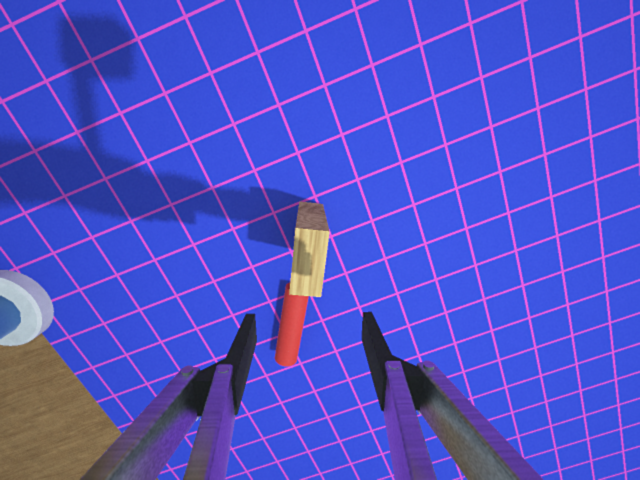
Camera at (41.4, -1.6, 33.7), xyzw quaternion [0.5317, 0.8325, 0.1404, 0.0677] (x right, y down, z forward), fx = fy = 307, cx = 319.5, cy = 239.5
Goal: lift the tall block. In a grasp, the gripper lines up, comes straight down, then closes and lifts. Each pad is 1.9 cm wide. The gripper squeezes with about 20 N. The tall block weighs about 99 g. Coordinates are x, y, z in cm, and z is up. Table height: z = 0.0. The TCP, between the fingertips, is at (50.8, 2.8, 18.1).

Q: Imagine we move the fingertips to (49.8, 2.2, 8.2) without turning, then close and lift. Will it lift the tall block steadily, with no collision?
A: Yes

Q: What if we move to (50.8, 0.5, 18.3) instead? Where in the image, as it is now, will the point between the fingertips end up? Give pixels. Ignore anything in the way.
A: (273, 314)

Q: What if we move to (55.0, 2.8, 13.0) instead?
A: (286, 332)

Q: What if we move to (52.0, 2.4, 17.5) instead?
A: (295, 335)

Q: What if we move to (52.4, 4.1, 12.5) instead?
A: (316, 307)

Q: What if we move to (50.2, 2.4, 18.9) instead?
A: (307, 324)

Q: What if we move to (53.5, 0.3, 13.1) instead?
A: (264, 305)

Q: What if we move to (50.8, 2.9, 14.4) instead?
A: (311, 297)

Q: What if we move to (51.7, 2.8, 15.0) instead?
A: (303, 311)
